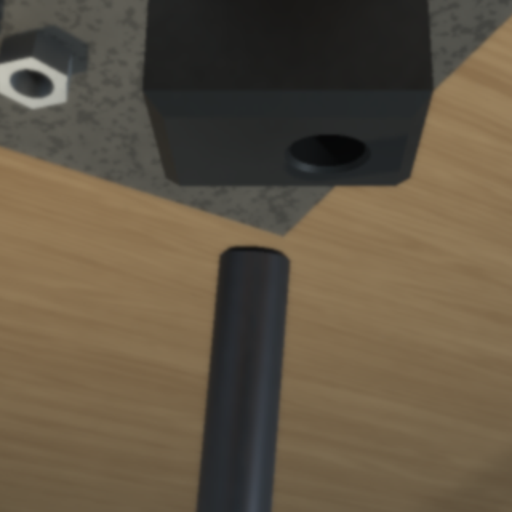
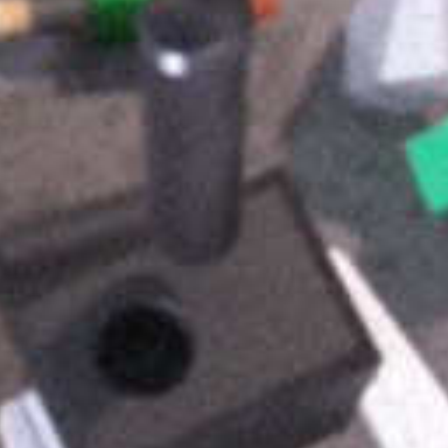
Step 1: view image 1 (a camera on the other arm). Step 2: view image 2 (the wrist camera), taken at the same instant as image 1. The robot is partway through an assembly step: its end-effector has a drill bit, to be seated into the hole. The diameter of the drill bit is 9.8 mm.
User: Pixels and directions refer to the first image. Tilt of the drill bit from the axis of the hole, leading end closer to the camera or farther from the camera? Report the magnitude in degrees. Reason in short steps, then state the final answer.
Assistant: If it were straight, the drill bit would be seen about 69° from end-on
It's seen about 78° from end-on
Its rear end leans 78 - 69 = 9° farther from the camera, so its leading end points closer to the camera
Answer: closer, 9°
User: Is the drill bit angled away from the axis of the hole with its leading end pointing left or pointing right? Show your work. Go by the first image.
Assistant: Leading end at (255, 251)
30 mm back along its center line: (236, 477)
If it were straight, that would be at (252, 475)
The difference has a component of 17.7 px left
At about 7.87 px/mm, that's 17.7 / 7.87 = 2.2 mm
Its rear end leans asin(2.2 / 30) = 4° that way, so its leading end points right
Answer: right
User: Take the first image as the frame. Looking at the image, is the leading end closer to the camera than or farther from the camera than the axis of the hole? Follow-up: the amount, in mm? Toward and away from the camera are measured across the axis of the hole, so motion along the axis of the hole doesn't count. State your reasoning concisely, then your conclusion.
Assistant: Leading end at (255, 251), hole at (327, 154)
Gap along the axis ≈ 11.0 mm
Pushed straight in, it lands at (256, 178)
Its miss has a component of 23.9 px farther from the camera
Scale that way ≈ 3.25 px/mm
Offset = 23.9 / 3.25 = 7.4 mm
Answer: farther, 7.4 mm
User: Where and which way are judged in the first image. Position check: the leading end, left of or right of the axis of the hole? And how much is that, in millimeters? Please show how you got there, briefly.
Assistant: Leading end at (255, 251), hole at (327, 154)
Gap along the axis ≈ 11.0 mm
Pushed straight in, it lands at (256, 178)
Its miss has a component of 71.1 px left
Scale that way ≈ 7.3 px/mm
Offset = 71.1 / 7.3 = 9.7 mm
Answer: left, 9.7 mm
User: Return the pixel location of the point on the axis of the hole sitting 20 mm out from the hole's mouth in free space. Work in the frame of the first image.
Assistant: (330, 297)
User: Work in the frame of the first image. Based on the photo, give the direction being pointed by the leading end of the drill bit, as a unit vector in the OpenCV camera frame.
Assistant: [0.07, -0.97, 0.22]
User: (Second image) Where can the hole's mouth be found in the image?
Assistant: (145, 347)
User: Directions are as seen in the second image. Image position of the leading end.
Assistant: (195, 226)
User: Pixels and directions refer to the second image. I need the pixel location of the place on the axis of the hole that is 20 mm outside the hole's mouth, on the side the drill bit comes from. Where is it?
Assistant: (141, 313)
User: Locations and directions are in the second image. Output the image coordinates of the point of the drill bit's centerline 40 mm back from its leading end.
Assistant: (194, 43)
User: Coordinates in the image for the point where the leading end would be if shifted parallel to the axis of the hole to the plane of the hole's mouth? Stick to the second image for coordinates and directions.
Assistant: (194, 248)
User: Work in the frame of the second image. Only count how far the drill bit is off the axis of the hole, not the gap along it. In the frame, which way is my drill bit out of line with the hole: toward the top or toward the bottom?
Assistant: top
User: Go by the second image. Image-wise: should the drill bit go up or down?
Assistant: Down
